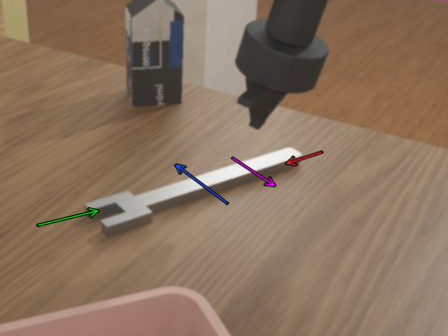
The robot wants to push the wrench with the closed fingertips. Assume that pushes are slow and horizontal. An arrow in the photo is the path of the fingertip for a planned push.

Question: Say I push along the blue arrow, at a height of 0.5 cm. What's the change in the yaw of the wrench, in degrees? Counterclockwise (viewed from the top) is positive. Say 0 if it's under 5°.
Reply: 31
